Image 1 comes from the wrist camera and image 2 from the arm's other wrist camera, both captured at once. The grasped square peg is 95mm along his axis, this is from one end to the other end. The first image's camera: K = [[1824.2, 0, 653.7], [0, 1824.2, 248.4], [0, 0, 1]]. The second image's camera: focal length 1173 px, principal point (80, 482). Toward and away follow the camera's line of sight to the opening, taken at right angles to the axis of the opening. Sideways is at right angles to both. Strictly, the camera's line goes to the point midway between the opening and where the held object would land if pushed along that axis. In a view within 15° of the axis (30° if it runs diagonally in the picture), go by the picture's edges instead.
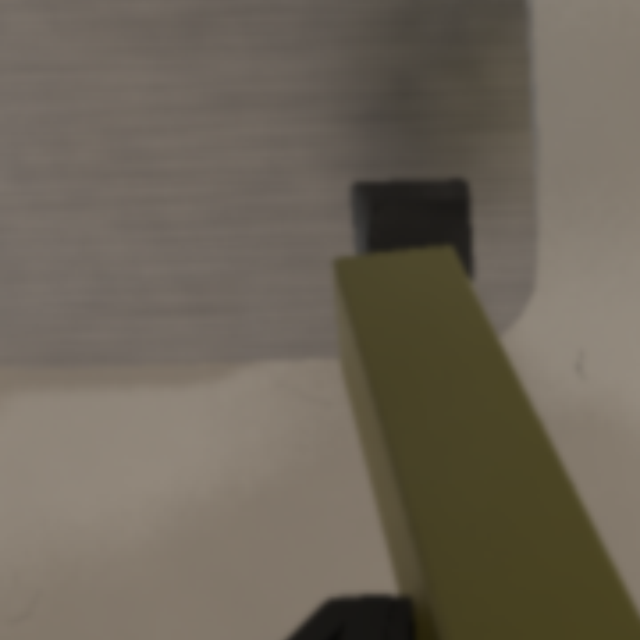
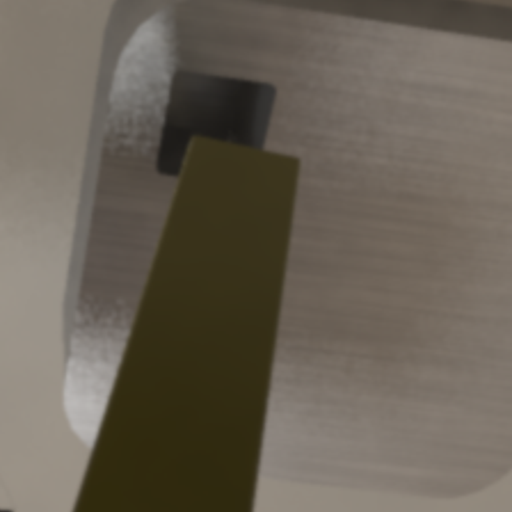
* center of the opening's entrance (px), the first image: (413, 234)
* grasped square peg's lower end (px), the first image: (396, 308)
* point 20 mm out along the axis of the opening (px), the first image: (400, 310)
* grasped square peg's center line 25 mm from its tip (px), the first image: (427, 389)
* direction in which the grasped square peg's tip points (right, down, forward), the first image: [-0.25, -0.28, 0.93]
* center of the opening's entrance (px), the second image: (215, 130)
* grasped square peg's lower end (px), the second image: (234, 196)
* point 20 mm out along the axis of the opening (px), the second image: (234, 177)
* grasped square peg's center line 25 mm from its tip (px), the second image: (211, 300)
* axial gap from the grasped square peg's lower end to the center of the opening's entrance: 22.3 mm
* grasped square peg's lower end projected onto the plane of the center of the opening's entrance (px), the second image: (213, 141)
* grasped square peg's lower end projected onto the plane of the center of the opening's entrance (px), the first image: (411, 222)

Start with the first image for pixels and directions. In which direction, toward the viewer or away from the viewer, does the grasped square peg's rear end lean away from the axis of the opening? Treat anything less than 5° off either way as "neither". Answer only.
toward

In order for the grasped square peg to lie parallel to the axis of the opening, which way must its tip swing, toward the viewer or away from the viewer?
toward

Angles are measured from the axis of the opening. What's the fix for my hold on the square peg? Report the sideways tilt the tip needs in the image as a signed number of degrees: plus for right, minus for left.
10°

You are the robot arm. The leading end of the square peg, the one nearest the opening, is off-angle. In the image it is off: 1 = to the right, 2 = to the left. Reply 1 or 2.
2

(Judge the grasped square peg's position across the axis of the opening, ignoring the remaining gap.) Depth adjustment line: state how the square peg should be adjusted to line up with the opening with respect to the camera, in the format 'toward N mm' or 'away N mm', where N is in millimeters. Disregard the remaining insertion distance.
away 1.5 mm

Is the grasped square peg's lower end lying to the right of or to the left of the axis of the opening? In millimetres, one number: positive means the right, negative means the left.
-0.5

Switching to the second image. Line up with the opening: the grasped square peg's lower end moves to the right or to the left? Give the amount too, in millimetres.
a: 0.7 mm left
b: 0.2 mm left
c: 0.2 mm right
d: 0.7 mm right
d
